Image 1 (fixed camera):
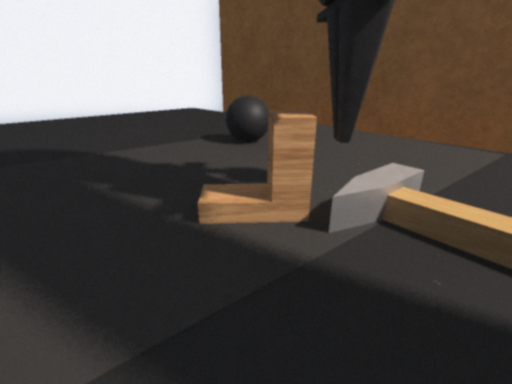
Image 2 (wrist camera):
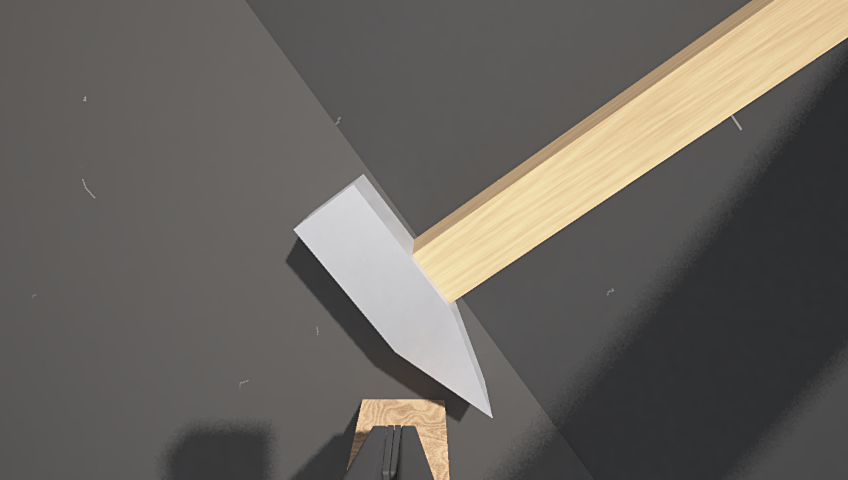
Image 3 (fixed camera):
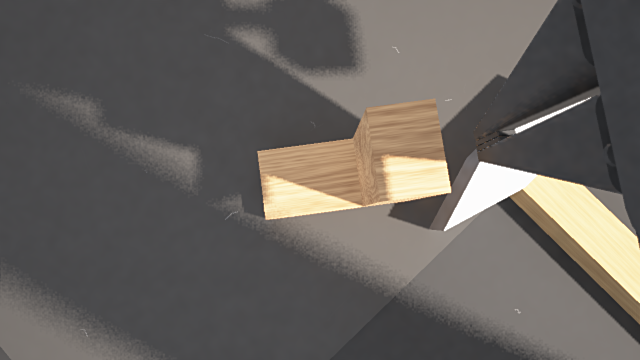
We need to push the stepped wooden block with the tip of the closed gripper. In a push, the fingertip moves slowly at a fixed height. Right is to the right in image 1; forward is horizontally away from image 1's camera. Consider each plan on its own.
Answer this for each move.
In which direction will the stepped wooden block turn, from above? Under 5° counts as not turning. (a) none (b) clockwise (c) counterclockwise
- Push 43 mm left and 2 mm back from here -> a
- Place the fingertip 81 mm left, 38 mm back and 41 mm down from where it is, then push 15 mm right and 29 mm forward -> b
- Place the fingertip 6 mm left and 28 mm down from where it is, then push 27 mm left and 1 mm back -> a
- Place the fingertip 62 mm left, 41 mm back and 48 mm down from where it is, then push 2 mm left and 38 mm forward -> b
